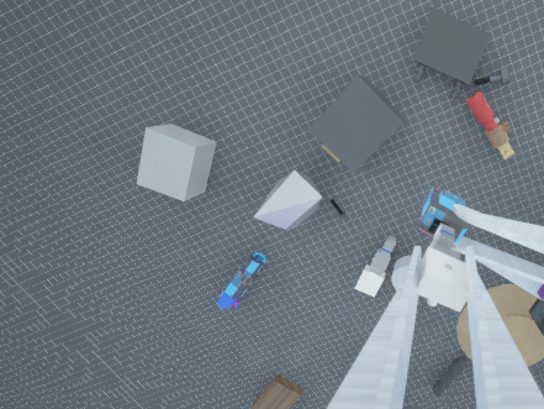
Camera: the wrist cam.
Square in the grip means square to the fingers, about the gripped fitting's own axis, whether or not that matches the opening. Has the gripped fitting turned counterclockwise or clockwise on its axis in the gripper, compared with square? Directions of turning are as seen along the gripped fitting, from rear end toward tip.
Clockwise
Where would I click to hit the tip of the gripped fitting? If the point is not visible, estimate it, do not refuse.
(444, 230)
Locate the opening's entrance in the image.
(438, 228)
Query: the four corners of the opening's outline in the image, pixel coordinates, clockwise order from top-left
(435, 217), (449, 225), (441, 238), (427, 231)
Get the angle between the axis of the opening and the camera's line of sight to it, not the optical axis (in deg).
23
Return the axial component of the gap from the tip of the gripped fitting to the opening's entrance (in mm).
0.2
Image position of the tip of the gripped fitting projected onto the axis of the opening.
(438, 228)
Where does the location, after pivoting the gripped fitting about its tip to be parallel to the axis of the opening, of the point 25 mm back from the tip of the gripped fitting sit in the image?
(443, 247)
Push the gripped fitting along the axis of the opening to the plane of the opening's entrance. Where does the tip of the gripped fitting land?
(444, 230)
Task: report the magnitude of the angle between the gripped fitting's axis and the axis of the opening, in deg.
0
